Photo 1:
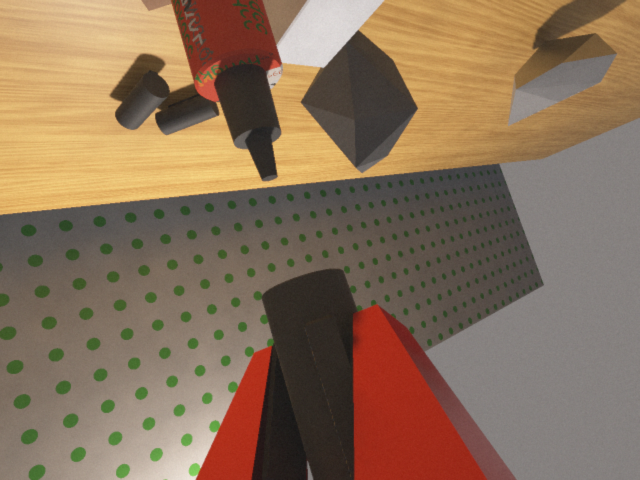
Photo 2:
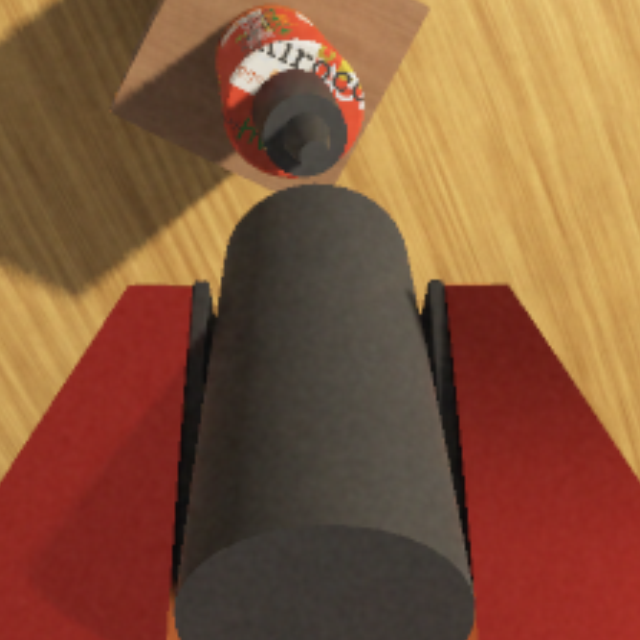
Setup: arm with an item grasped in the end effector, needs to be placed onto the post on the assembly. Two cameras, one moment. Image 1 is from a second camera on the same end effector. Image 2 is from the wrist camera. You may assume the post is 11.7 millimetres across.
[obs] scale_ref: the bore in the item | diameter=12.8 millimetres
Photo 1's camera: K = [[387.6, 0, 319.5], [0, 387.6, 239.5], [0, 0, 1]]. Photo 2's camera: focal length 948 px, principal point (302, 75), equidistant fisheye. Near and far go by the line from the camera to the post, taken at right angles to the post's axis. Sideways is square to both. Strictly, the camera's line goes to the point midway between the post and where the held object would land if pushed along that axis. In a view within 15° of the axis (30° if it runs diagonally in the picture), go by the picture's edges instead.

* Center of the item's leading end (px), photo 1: (302, 283)
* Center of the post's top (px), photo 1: (269, 178)
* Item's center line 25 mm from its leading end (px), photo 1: (345, 417)
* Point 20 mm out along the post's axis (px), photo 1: (296, 268)
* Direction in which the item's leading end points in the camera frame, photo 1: [-0.31, -0.91, 0.28]
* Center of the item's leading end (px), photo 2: (316, 265)
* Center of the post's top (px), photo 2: (314, 155)
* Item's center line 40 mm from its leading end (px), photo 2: (324, 614)
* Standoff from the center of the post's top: 23 mm
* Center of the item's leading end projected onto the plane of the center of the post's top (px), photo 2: (290, 188)
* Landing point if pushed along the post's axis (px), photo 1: (269, 171)

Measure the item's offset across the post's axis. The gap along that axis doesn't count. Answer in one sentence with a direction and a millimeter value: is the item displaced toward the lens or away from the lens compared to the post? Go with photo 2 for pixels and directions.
It is displaced 3 mm away from the lens.

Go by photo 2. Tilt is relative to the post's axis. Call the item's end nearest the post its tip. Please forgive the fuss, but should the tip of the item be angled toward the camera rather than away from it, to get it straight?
No

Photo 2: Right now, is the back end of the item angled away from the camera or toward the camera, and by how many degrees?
Away from the camera, 5 degrees

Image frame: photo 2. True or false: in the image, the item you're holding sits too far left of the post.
True

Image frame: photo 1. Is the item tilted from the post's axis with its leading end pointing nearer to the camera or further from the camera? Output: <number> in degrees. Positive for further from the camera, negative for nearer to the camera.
+10

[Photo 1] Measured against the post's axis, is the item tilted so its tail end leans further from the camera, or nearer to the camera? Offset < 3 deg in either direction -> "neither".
Nearer
